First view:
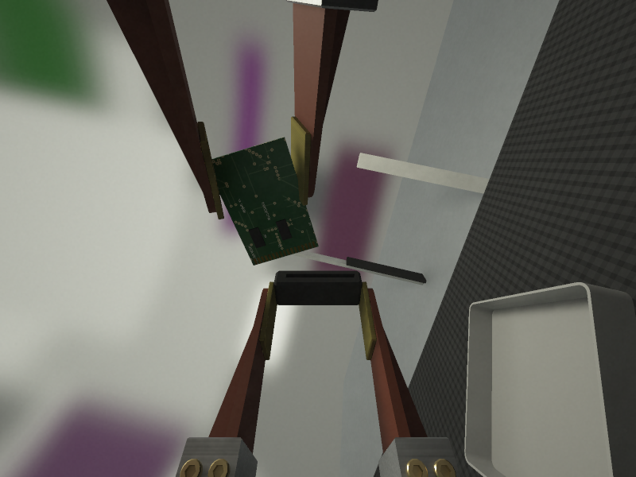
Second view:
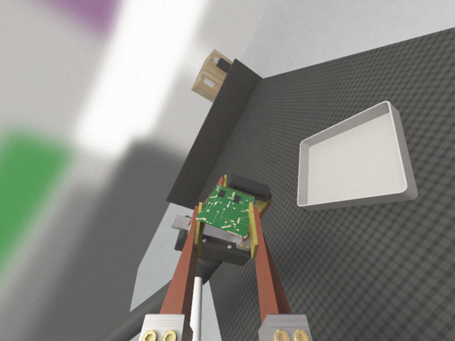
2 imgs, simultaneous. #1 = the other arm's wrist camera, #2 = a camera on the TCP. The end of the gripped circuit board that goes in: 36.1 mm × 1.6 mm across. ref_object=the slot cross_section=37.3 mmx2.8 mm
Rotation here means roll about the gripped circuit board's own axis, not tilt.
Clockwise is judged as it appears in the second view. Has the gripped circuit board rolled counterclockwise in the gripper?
No
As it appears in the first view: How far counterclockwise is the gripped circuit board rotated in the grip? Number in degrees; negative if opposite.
-15
